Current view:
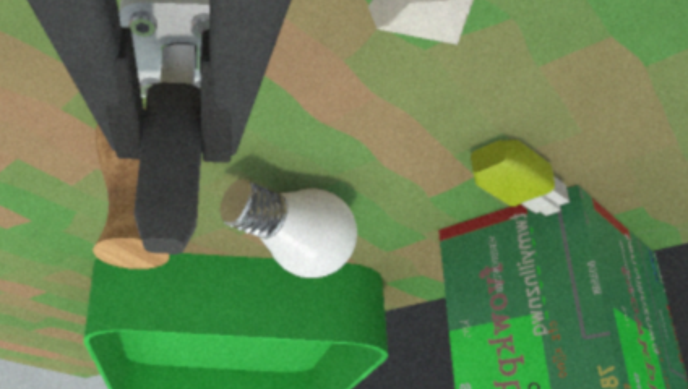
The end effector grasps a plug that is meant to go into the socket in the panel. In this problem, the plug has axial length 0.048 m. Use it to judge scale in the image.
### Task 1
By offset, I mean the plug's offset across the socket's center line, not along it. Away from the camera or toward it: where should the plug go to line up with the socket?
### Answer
Away from it

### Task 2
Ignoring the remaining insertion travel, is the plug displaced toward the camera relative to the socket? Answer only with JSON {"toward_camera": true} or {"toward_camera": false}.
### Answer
{"toward_camera": true}
